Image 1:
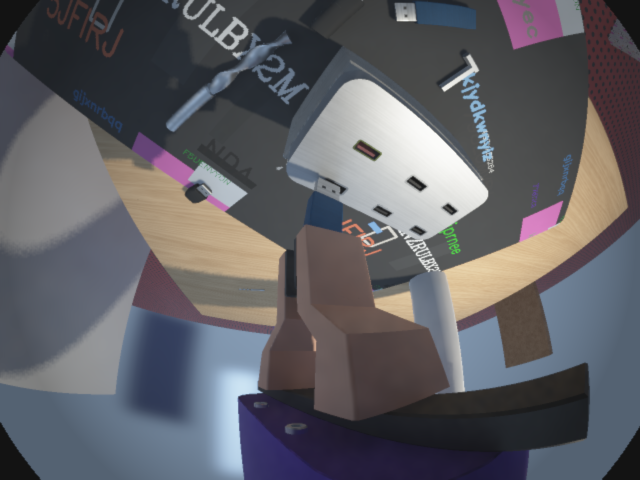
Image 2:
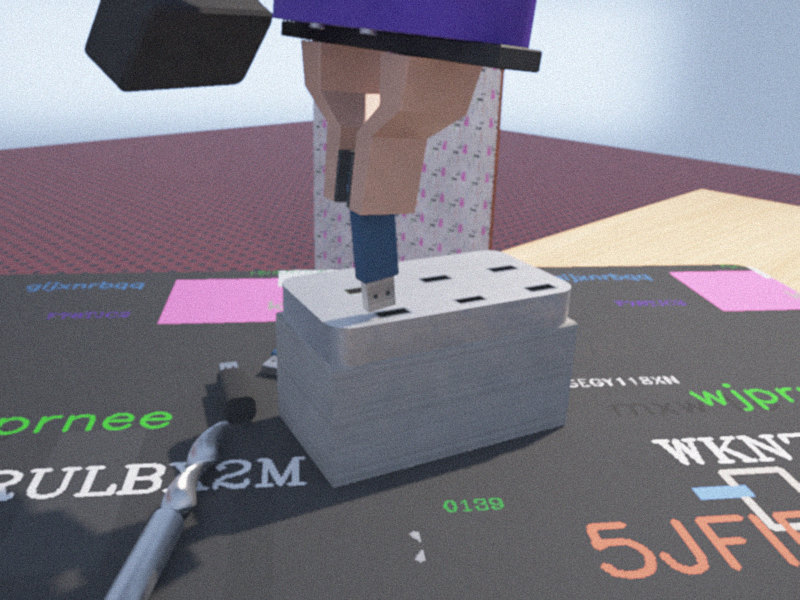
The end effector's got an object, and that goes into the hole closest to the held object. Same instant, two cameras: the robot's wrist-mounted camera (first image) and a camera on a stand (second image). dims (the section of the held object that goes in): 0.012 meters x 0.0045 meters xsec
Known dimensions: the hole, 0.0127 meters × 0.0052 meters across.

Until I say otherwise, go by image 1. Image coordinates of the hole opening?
[334, 186]
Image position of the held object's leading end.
[327, 185]
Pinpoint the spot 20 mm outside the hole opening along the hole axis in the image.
[334, 216]
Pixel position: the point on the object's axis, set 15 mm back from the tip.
[325, 205]
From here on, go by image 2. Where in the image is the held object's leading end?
[379, 307]
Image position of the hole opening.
[392, 312]
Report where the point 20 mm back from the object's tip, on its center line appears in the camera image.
[375, 256]
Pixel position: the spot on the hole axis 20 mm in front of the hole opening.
[393, 262]
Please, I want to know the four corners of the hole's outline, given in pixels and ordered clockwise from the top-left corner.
[374, 312], [404, 307], [410, 312], [380, 317]
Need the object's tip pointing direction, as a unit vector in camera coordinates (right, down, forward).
[0.06, 0.92, 0.38]
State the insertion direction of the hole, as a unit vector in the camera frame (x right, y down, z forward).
[-0.03, 0.93, 0.36]
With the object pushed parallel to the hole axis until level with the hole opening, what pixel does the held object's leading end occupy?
[379, 313]
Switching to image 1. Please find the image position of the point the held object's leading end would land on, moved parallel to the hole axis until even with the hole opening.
[327, 181]
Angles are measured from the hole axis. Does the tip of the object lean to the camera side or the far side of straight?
It leans to the far side, by 4°.
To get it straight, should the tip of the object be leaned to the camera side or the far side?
Lean it 4° to the camera side.
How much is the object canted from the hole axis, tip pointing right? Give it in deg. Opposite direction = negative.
4
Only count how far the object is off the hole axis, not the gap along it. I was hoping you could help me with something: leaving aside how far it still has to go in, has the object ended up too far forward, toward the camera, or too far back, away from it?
forward
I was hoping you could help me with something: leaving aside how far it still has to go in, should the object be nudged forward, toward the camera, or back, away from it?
back
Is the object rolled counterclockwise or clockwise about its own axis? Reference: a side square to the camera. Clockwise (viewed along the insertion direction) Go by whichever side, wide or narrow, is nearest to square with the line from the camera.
Clockwise
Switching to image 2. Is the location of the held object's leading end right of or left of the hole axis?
Left
